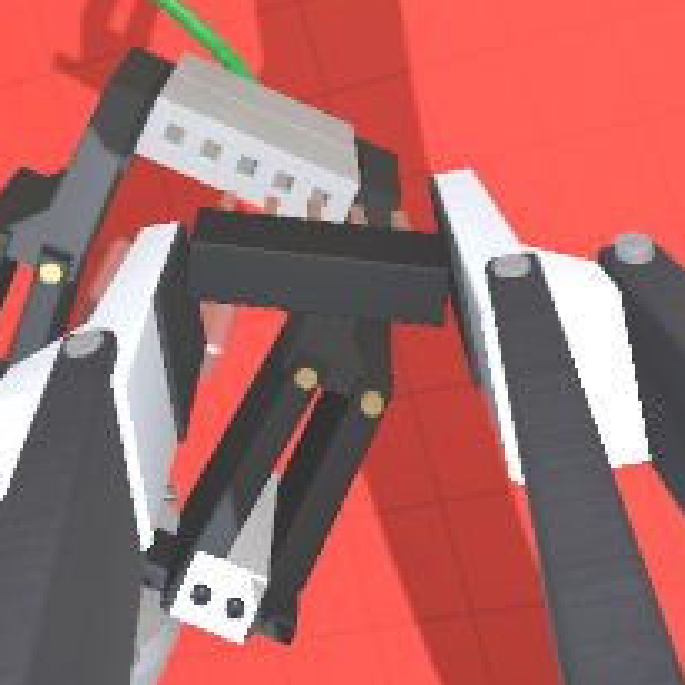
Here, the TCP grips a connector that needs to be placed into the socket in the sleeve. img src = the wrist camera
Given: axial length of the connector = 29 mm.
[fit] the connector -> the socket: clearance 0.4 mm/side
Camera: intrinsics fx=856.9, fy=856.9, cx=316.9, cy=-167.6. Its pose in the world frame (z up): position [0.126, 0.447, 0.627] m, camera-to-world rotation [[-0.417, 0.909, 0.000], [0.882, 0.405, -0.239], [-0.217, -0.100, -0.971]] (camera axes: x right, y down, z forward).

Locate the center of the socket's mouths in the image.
x=246, y=168
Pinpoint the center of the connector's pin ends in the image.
x=313, y=207
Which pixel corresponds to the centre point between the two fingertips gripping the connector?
x=317, y=259
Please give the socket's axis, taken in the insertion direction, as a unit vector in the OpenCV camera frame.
[0.00, 0.00, 1.00]
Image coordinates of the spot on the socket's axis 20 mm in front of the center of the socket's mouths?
x=237, y=212
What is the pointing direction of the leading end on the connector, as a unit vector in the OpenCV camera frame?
[-0.02, 0.02, 1.00]
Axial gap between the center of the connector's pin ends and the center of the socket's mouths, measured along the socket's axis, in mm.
10.7 mm
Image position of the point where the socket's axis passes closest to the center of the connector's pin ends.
x=242, y=190
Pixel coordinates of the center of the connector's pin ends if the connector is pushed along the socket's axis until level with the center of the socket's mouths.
x=313, y=184
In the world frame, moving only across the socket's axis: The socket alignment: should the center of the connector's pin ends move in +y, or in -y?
-y
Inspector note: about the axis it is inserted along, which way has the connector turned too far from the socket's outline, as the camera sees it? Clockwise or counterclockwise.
counterclockwise
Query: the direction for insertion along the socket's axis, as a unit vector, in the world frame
[0.00, -0.24, -0.97]
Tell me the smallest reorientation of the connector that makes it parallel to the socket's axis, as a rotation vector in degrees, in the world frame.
[1, 1, 0]
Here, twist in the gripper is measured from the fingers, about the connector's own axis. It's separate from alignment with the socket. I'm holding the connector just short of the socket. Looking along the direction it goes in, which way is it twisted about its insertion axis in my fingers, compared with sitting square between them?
Clockwise
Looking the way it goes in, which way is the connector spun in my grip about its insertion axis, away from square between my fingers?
Clockwise
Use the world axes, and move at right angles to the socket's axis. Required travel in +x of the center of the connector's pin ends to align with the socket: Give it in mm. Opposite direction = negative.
2.7
